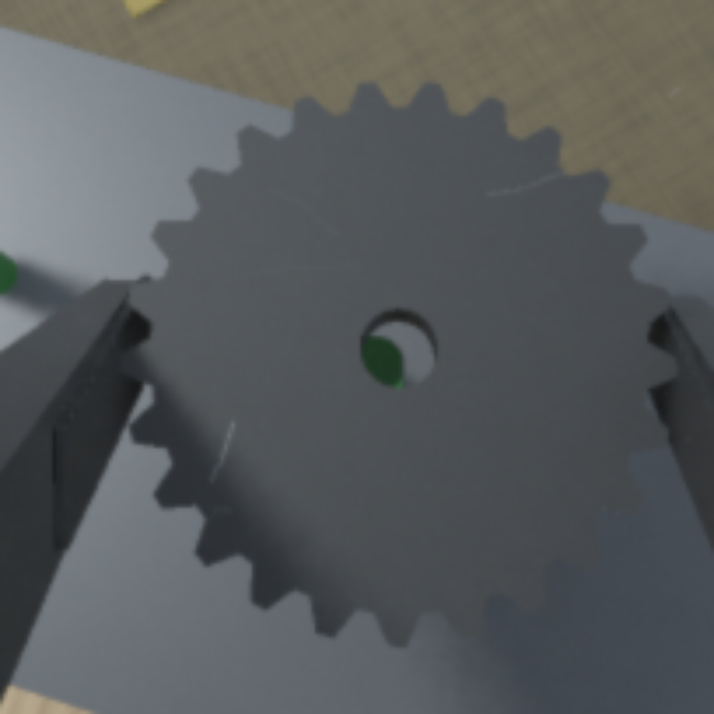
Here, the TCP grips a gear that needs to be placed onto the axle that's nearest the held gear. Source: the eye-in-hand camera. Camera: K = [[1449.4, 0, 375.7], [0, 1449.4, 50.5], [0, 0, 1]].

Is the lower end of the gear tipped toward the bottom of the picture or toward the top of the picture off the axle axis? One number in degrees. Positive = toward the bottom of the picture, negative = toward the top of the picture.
0
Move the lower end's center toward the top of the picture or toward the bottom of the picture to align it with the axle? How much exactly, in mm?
Up, 0.6 mm
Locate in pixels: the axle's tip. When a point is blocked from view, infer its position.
(376, 364)
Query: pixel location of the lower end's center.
(397, 358)
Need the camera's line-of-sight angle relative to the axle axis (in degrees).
5 degrees
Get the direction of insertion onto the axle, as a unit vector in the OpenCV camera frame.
[0.01, 0.29, 0.96]
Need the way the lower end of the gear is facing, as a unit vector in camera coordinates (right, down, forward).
[0.01, 0.29, 0.96]
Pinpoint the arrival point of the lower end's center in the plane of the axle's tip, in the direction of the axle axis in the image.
(397, 369)
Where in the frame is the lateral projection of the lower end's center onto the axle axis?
(375, 352)
